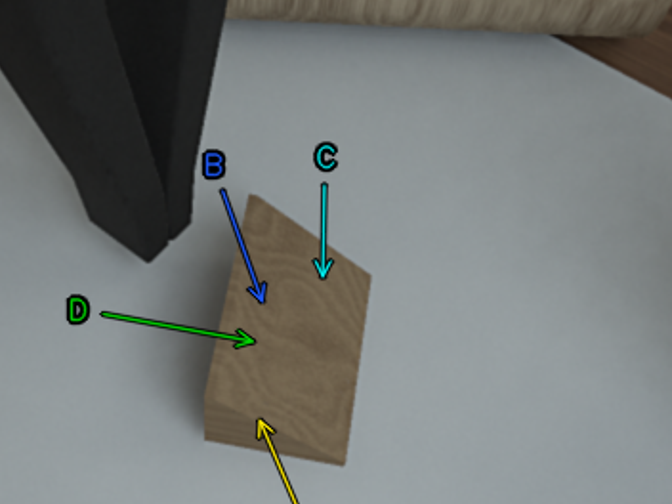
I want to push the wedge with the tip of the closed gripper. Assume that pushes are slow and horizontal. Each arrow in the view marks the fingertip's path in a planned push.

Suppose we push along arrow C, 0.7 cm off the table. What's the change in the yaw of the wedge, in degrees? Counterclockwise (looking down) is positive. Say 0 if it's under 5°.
-18

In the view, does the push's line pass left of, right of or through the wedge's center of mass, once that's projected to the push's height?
Right of it

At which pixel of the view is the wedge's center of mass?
(276, 336)

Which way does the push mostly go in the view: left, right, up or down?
down

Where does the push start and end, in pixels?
From (324, 185) to (322, 276)
